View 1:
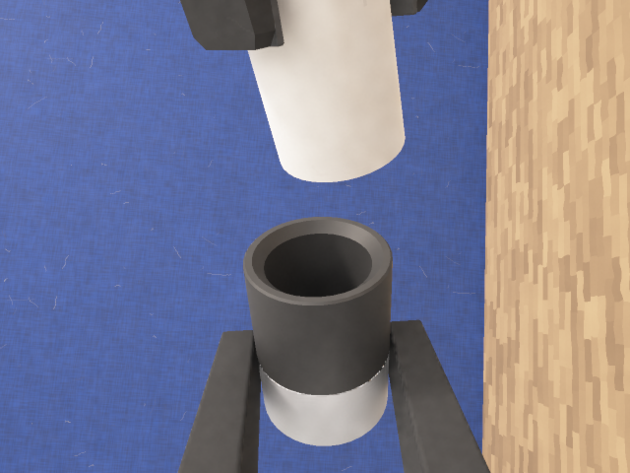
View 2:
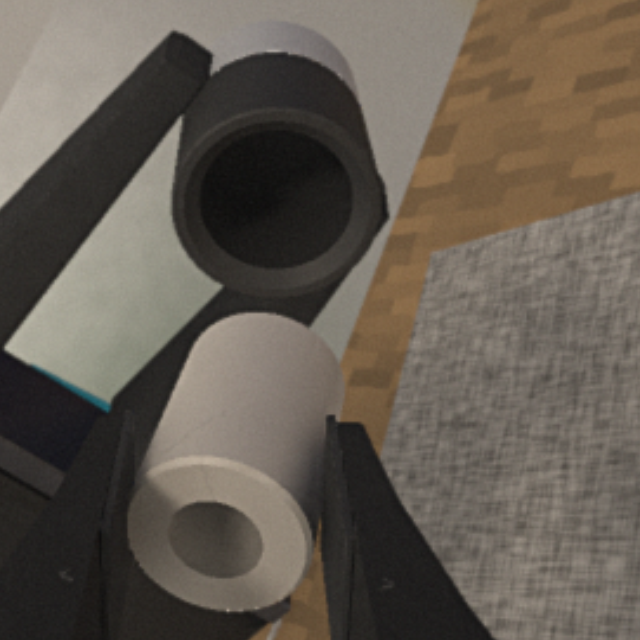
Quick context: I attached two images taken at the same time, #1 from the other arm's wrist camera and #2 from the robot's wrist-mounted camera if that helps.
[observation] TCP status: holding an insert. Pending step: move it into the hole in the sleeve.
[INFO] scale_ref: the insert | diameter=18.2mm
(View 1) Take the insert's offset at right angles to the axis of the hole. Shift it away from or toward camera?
Away
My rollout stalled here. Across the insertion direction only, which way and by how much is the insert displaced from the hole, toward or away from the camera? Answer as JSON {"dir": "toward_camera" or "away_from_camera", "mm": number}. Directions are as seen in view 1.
{"dir": "toward_camera", "mm": 8.6}
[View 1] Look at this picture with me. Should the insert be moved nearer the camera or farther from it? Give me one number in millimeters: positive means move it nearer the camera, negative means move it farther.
-8.6 mm
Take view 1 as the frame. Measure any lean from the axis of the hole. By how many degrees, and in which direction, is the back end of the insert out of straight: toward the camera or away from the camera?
6°, toward the camera
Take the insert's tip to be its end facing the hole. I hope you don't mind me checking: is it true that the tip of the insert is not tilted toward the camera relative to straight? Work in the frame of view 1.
Yes
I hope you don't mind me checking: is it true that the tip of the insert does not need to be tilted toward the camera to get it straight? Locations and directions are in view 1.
No
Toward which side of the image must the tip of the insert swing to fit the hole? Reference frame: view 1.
Left
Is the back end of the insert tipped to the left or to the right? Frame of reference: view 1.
left
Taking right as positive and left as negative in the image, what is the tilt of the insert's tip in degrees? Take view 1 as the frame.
9°
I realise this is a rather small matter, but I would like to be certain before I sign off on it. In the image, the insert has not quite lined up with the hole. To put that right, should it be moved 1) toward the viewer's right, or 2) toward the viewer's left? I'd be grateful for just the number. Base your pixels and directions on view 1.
2
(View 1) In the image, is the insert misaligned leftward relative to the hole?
No
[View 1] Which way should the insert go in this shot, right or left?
It should go left.
